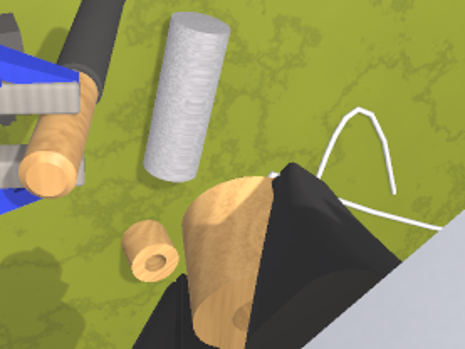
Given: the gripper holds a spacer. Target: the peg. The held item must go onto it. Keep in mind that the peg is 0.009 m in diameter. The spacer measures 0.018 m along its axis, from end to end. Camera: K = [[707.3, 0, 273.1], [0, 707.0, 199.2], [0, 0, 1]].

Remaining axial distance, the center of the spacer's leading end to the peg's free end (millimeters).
4.4 mm
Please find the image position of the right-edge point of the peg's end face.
(66, 181)
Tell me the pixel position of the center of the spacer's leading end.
(247, 220)
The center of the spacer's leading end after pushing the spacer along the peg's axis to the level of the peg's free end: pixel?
(245, 205)
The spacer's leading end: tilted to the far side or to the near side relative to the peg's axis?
Near side
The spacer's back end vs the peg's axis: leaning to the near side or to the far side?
Far side
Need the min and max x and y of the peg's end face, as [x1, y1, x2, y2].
[25, 162, 66, 196]
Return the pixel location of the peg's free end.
(46, 179)
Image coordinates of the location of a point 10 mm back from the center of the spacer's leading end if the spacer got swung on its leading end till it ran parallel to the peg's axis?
(251, 258)
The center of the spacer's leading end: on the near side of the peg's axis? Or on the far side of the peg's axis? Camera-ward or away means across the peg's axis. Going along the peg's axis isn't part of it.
Far side
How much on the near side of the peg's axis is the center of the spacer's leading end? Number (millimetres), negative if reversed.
-1.7
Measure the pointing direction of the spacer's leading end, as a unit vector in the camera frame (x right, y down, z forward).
[-0.17, -0.74, 0.65]
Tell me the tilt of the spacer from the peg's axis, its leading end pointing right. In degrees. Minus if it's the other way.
-7
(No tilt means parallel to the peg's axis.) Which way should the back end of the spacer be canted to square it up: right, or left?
It should be canted left.
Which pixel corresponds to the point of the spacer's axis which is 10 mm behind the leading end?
(256, 270)
